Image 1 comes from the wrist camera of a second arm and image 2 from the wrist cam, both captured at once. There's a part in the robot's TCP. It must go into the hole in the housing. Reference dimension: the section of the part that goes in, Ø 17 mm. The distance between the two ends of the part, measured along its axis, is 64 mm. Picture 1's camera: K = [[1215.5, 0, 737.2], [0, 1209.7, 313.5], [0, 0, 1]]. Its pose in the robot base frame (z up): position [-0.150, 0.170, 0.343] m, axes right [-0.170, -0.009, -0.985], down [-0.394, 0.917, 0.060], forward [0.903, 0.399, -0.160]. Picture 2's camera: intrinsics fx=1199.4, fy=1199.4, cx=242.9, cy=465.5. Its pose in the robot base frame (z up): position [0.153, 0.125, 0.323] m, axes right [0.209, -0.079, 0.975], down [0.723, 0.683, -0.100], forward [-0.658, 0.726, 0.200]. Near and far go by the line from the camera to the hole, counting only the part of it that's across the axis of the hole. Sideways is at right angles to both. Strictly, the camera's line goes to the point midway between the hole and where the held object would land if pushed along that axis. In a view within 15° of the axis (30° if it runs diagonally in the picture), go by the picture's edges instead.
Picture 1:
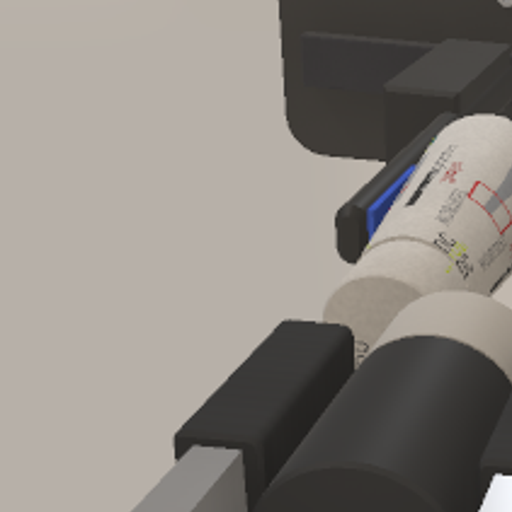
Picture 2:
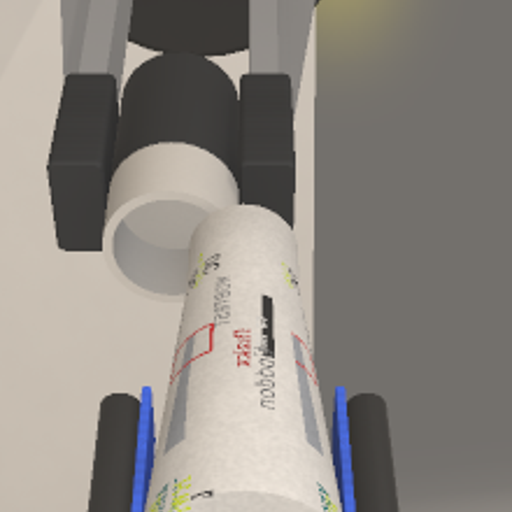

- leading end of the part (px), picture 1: (382, 331)
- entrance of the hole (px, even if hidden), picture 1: (463, 366)
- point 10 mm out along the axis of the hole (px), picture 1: (481, 335)
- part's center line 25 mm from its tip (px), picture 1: (433, 264)
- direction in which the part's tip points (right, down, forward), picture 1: [-0.04, 0.40, -0.92]
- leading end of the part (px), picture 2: (243, 247)
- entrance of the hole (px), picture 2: (170, 249)
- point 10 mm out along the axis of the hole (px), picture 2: (168, 288)
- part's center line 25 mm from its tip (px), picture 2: (243, 353)
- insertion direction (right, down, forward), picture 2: [0.00, -0.73, 0.69]
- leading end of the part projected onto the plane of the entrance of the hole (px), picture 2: (243, 236)
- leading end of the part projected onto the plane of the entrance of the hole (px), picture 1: (376, 340)
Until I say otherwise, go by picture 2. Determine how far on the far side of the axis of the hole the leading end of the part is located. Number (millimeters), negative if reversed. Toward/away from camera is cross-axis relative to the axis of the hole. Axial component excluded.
-3.1
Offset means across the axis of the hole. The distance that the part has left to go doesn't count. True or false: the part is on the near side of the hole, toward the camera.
True
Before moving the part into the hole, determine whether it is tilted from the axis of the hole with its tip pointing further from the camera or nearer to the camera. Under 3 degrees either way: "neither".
neither
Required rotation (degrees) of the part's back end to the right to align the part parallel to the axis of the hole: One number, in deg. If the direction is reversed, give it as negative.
0
